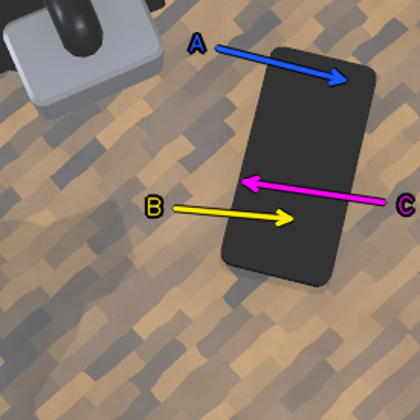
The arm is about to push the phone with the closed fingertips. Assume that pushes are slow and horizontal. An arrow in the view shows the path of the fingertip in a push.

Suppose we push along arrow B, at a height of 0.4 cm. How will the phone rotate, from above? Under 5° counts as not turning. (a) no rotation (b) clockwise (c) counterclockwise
c
